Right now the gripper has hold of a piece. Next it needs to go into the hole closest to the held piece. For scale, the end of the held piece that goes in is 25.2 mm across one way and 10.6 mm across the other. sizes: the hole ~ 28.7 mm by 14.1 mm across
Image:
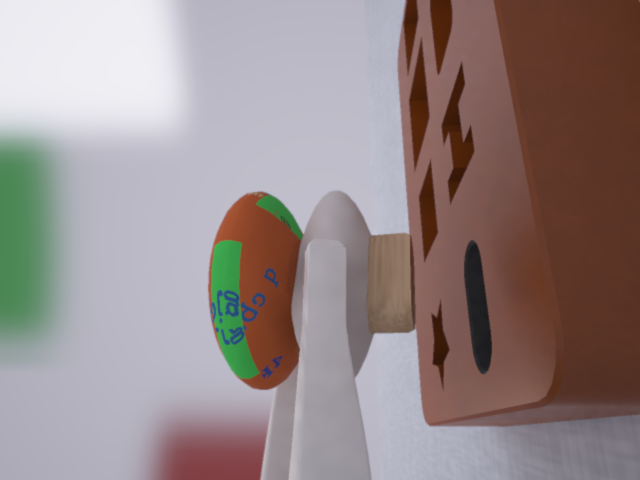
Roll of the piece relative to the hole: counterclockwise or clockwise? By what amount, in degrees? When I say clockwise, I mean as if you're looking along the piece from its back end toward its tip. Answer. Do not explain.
Counterclockwise, 14°
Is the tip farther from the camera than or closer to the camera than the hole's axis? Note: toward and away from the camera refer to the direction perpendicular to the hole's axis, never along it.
Farther
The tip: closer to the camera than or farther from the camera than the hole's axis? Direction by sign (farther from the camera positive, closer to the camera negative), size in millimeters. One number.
+3
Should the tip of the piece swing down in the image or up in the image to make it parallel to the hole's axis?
Down
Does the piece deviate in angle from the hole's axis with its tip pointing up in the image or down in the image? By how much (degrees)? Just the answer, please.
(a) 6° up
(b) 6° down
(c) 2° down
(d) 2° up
d
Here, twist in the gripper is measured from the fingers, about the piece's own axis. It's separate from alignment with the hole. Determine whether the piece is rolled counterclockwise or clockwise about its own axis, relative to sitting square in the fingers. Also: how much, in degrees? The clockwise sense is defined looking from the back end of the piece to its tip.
Counterclockwise, 13°
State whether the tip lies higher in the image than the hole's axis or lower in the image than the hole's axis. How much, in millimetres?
Higher, 6 mm
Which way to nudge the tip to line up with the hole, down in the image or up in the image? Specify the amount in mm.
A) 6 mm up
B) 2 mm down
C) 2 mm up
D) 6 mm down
D
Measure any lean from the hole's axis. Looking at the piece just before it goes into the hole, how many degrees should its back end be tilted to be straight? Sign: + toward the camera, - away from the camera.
+13°
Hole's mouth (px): (476,304)
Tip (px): (412,280)
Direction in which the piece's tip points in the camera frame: [0.96, -0.08, -0.26]
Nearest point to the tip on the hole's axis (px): (415,305)
